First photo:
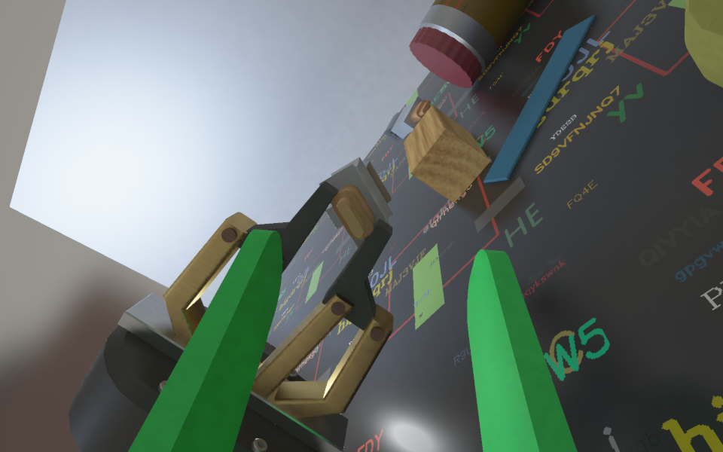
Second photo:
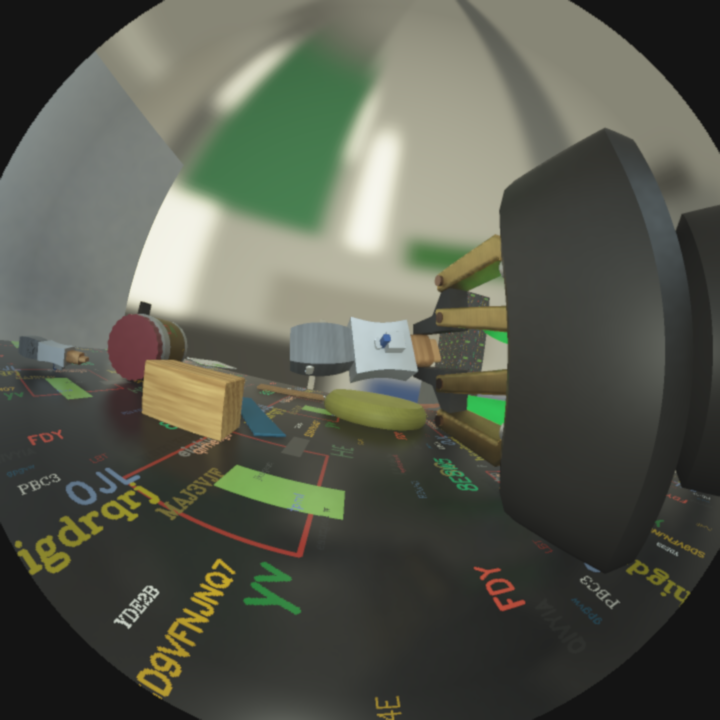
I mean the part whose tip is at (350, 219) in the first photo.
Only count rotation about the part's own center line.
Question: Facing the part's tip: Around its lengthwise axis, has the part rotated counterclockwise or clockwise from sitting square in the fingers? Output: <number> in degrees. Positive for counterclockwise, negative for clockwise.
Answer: -24.8
